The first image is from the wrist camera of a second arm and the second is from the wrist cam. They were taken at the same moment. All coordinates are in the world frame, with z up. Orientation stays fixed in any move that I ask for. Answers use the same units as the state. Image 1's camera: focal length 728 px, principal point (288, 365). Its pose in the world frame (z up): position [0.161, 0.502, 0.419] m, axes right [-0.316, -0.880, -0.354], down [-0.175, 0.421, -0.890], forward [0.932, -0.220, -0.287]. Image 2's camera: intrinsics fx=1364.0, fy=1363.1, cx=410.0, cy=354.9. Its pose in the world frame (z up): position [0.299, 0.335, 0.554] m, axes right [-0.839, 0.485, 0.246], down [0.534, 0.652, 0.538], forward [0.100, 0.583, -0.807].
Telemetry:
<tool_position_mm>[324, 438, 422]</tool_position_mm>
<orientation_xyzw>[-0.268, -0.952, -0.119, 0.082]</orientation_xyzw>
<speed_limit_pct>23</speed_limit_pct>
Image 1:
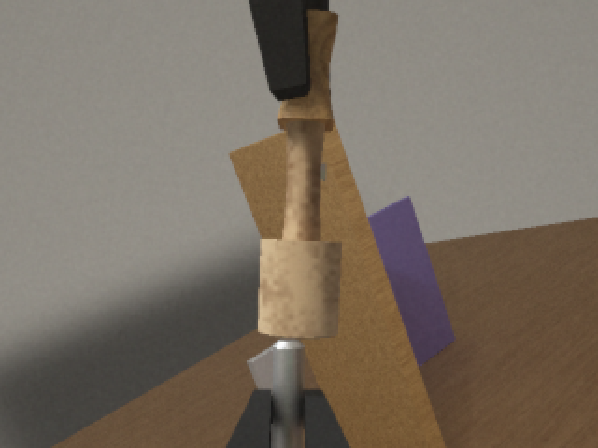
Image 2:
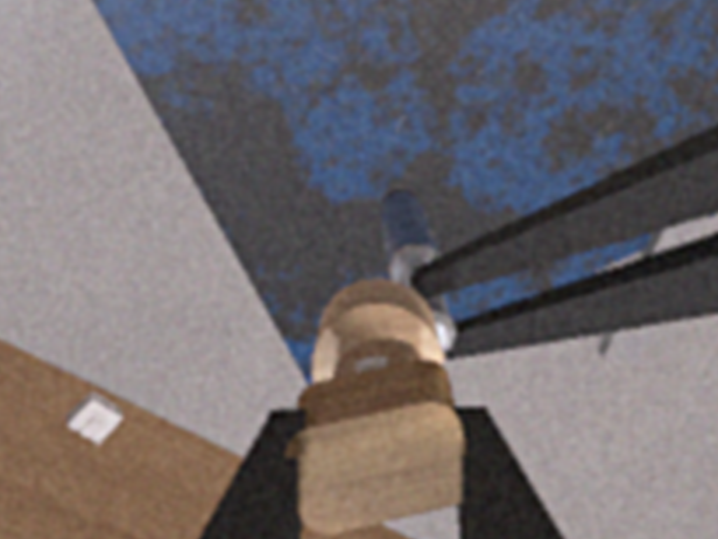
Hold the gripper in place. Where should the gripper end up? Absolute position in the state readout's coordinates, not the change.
[324, 438, 422]
